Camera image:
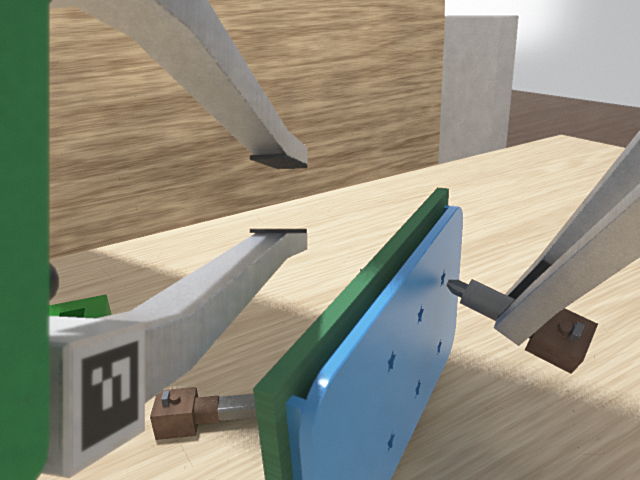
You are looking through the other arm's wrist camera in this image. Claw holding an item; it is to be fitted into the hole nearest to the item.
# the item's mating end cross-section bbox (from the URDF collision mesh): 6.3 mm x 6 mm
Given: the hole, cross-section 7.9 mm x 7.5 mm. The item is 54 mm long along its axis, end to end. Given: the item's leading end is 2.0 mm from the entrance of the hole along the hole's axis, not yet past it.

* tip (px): (447, 282)
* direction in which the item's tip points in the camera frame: [-0.83, -0.42, 0.37]
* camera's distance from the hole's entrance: 21.5 cm
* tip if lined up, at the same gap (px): (448, 279)
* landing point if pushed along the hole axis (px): (442, 281)
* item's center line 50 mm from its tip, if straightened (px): (586, 309)

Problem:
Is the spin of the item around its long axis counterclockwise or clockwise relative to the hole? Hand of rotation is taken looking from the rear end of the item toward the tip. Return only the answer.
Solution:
counterclockwise

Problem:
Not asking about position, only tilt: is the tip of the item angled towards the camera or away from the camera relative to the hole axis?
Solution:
towards

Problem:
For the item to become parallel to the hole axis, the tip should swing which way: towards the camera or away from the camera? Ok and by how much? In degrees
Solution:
away, 5.0°

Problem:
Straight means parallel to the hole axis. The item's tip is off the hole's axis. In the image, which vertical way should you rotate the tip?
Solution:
Down

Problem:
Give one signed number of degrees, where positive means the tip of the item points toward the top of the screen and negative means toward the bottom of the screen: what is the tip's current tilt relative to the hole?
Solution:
15.4
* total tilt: 16.2°
